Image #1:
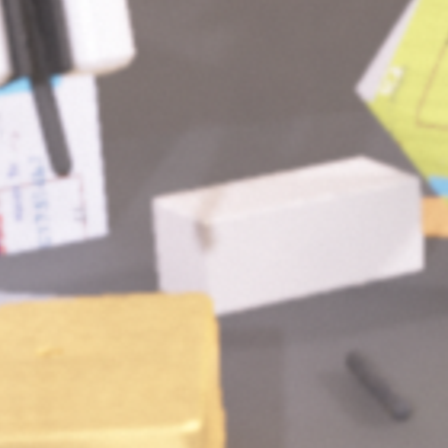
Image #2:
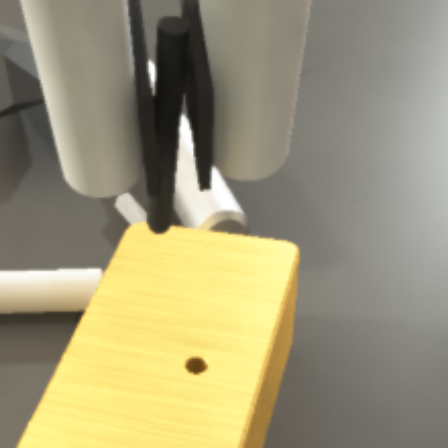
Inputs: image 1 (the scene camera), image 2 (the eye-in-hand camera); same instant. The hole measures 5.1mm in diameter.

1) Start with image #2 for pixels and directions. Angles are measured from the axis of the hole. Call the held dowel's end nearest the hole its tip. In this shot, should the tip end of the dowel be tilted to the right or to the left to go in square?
It should be tilted to the right.

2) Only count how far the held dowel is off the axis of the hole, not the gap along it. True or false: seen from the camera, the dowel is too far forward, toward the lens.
False

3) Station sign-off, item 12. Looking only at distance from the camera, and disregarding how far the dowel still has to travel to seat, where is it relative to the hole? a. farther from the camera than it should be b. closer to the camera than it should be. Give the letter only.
a

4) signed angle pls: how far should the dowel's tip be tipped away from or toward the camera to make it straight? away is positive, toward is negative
-5°

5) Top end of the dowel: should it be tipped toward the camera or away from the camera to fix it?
away

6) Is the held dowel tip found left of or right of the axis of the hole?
left

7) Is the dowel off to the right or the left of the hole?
It's off to the left.

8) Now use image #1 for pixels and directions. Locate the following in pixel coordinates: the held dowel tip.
(64, 177)

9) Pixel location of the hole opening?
(50, 351)

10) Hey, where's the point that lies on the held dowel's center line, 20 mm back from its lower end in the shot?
(39, 76)

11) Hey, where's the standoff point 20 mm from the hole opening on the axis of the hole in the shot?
(40, 254)

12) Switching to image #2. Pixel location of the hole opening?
(196, 365)

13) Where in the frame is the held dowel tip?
(158, 230)

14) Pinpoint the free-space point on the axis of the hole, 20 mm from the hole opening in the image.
(192, 298)

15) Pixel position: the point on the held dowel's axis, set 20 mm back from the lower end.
(165, 137)

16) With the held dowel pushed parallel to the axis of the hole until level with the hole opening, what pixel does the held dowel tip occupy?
(171, 359)

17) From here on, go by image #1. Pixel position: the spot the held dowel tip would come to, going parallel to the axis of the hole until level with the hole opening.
(81, 350)
